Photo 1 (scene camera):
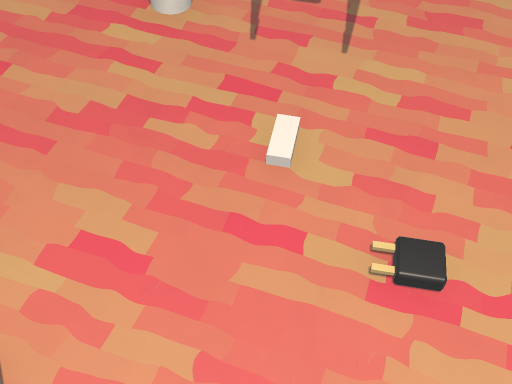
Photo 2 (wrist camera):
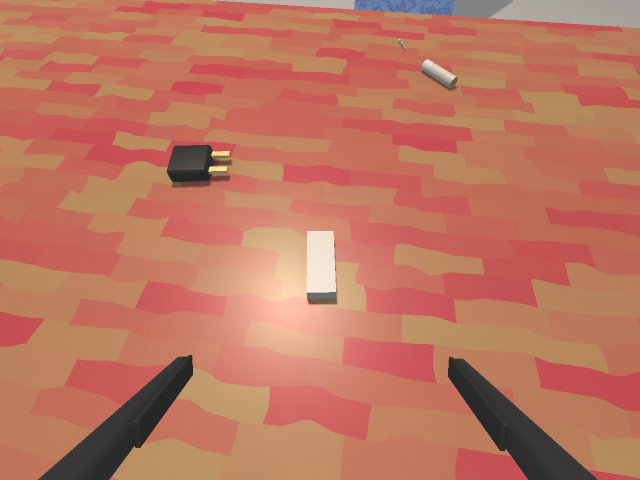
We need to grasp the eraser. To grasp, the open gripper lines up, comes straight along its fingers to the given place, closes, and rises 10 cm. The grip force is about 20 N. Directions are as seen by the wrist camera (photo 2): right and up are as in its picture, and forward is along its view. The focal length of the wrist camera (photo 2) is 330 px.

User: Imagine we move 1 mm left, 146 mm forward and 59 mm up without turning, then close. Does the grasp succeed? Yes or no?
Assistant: No
